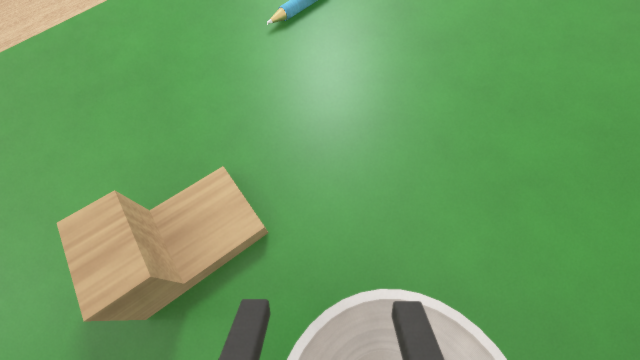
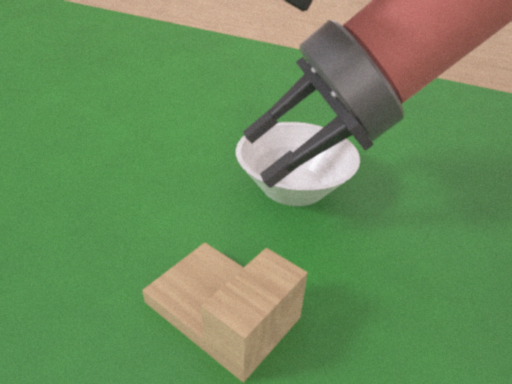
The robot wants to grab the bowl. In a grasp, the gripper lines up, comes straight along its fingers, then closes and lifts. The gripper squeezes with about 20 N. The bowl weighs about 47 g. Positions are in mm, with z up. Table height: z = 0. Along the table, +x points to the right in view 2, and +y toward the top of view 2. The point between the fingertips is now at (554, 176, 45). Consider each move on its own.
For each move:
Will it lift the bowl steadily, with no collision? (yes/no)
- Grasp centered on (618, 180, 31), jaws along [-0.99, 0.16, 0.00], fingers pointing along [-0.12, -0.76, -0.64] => no
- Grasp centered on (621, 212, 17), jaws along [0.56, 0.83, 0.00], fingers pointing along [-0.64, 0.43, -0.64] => no
